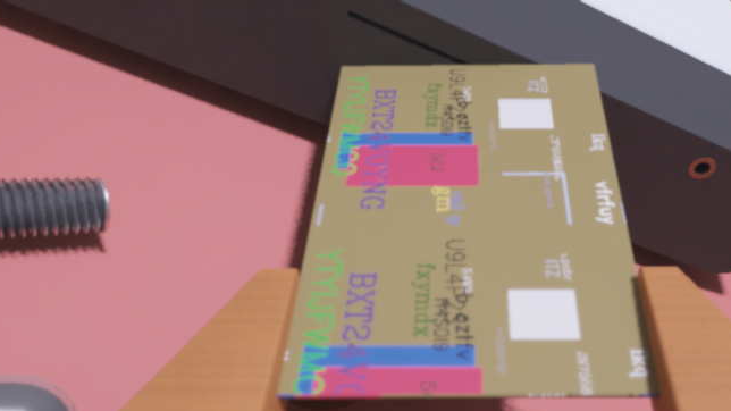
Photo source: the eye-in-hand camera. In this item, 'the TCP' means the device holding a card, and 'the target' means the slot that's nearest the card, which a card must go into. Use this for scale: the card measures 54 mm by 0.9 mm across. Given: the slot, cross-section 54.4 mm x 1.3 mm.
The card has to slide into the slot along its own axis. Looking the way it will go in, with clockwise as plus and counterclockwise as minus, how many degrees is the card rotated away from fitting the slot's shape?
-26°
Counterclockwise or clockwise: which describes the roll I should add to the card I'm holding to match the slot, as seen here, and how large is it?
Clockwise, 26°.
